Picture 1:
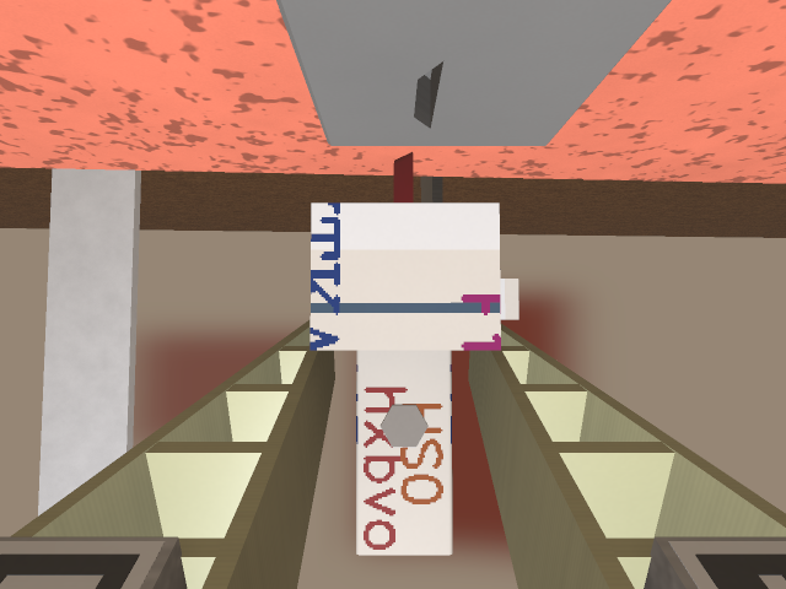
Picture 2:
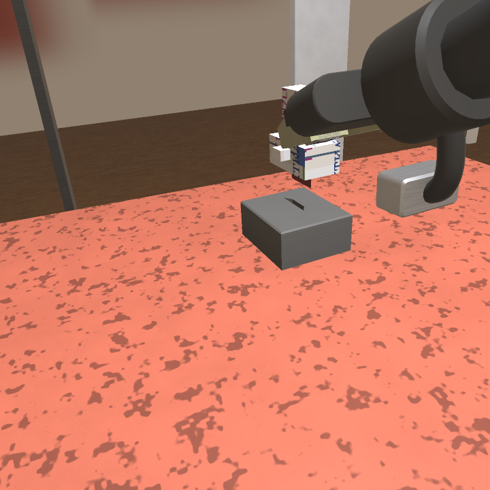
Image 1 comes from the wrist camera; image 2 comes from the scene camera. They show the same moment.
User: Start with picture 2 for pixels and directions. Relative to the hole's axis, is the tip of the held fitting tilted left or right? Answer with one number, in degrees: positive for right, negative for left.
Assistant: 0.3
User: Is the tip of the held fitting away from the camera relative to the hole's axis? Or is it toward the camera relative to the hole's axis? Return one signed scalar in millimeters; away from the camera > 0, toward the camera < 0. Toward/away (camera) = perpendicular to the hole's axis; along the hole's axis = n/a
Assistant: 1
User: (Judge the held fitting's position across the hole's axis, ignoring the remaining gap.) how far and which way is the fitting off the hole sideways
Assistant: 6 mm right
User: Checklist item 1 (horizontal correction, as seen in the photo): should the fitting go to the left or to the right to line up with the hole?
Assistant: Left
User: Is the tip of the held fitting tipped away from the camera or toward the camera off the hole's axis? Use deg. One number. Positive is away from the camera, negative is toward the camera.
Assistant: -0.4
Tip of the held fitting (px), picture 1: [402, 173]
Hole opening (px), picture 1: [425, 99]
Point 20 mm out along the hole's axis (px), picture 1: [426, 182]
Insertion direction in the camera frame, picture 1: [0.00, -1.00, 0.06]
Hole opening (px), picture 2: [295, 203]
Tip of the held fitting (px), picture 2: [302, 182]
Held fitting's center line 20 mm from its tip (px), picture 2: [302, 160]
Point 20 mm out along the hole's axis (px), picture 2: [295, 181]
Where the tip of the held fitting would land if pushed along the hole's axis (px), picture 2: [302, 202]
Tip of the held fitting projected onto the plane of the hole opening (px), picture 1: [402, 95]
